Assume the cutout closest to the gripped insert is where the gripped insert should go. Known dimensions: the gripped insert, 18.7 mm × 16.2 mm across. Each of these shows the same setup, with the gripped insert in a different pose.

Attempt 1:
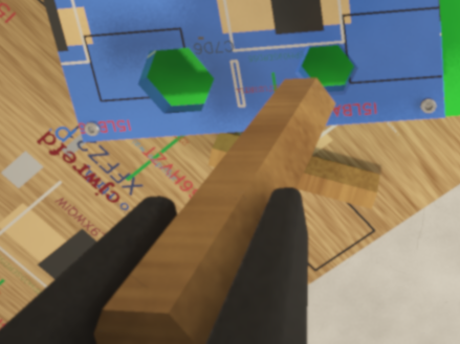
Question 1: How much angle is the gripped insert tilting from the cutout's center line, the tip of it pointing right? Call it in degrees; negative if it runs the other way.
6

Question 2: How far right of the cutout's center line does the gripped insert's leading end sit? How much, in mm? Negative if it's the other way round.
-3.4
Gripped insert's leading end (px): [304, 104]
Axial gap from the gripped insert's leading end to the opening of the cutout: 21.8 mm

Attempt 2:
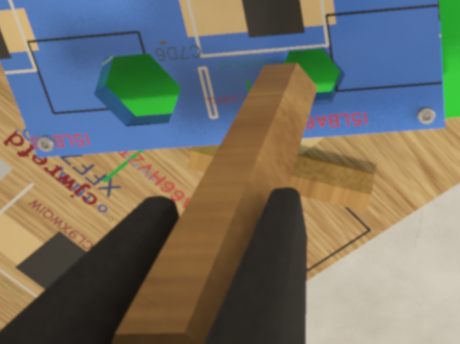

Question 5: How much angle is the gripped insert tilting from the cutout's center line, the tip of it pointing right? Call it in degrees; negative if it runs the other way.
1

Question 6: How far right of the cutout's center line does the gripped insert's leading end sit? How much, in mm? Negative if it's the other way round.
-5.3
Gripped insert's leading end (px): [285, 89]
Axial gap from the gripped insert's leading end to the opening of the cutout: 1.7 mm
